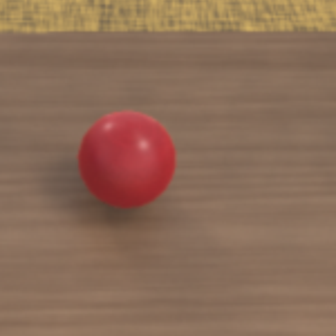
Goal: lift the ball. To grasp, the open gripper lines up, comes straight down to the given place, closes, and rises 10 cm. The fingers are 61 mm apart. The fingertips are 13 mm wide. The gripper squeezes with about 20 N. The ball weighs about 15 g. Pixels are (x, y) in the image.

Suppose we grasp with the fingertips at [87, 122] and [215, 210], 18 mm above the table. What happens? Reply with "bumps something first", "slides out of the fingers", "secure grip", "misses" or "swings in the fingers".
secure grip
